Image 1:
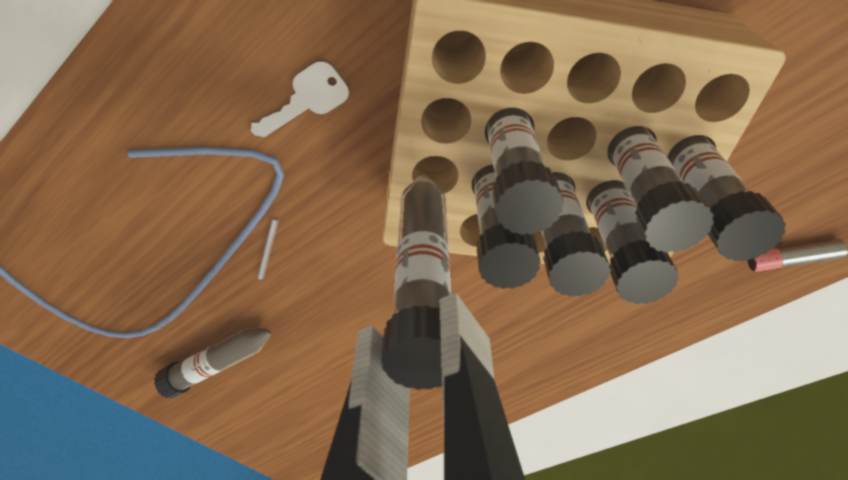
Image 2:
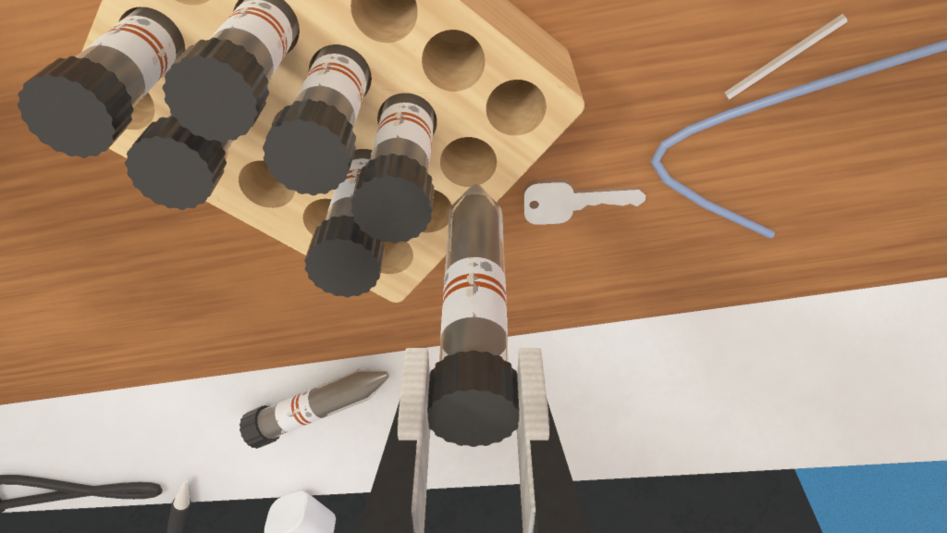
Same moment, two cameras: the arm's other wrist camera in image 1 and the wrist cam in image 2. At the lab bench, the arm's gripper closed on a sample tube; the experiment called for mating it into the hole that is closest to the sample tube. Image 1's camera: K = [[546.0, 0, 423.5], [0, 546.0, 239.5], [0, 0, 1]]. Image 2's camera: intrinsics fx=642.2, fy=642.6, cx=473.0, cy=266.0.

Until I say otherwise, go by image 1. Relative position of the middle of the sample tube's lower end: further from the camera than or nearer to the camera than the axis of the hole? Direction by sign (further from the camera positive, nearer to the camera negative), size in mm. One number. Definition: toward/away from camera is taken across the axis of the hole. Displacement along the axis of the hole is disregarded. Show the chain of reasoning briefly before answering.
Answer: Image 1: tip at (423, 179), hole at (435, 176)
Image 2: tip at (475, 189), hole at (468, 162)
Let g be the gap along the axis, d the offset away from image 1's camera, and s the offset to the right in image 1
s ≈ -4.6 mm
In image 1 it looks 1.1 mm out along the axis: 0.54 g + 0.84 d + 0.02 s = 1.1
In image 2 it looks 8.4 mm out along the axis: 0.5 g - 0.77 d - 0.39 s = 8.4
Solving: g = 7.7 mm, d = -3.6 mm
Answer: -3.6
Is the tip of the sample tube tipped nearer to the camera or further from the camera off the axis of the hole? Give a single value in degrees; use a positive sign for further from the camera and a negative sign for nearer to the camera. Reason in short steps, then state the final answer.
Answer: If it were straight, the sample tube would be seen about 33° from end-on
It's seen about 31° from end-on
Its back end leans 33 - 31 = 2° nearer to the camera, so its tip points further from the camera
Answer: +2
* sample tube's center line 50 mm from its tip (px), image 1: (422, 265)
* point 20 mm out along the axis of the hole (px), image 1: (436, 205)
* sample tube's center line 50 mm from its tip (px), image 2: (474, 297)
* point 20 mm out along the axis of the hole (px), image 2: (468, 196)
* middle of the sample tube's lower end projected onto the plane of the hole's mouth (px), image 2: (475, 176)
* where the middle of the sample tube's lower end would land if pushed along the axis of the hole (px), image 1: (423, 168)
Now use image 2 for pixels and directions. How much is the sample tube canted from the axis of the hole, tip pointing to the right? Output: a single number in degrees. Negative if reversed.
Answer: +1
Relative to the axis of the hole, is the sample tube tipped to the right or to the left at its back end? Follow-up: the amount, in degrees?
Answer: left, 1°
